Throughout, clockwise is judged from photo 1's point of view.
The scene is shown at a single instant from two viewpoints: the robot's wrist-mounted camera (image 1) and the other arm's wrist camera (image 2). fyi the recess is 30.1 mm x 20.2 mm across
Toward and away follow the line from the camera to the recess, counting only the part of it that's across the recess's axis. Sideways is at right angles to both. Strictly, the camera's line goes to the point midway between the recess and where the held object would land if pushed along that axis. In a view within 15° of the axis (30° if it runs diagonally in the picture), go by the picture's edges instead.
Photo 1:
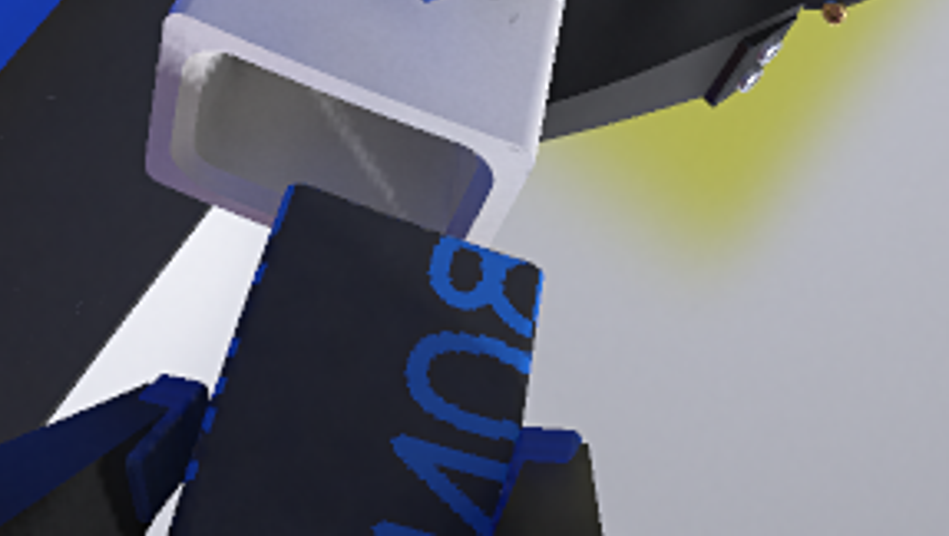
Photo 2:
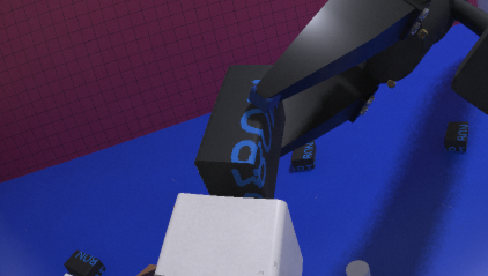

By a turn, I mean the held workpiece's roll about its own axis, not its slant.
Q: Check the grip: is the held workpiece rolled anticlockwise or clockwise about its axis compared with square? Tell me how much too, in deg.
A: clockwise, 24°
